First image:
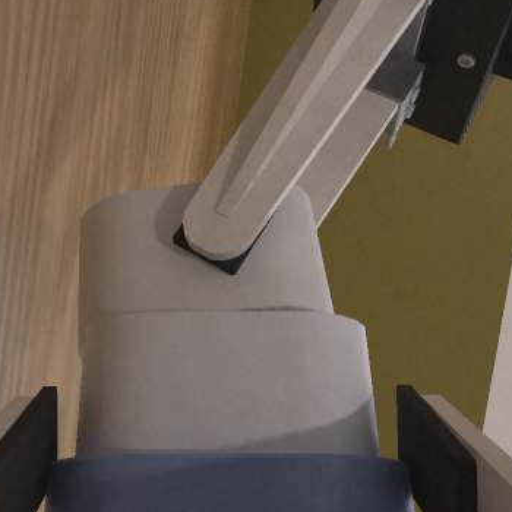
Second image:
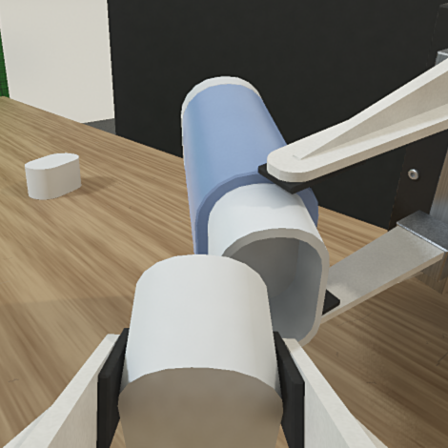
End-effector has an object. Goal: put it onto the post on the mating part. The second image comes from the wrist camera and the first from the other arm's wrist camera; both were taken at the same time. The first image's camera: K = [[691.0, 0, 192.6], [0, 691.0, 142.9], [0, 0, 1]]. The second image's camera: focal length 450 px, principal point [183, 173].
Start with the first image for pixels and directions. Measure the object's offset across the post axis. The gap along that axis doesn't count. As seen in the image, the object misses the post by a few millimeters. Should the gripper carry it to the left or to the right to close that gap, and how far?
To the right, 3.1 mm
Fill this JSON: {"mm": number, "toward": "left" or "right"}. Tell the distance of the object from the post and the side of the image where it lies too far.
{"mm": 3.1, "toward": "left"}
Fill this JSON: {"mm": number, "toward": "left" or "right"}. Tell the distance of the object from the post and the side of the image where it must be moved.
{"mm": 3.1, "toward": "right"}
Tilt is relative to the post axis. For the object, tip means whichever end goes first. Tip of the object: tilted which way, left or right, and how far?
5° to the right
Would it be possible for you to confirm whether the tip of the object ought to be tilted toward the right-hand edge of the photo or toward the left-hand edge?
It ought to be tilted toward the left-hand edge.
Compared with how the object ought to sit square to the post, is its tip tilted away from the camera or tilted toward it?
Toward it
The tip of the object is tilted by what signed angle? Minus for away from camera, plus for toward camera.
+6°
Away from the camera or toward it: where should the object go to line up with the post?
Toward it
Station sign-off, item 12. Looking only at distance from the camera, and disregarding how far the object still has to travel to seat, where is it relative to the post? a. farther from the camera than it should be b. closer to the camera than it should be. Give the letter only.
a
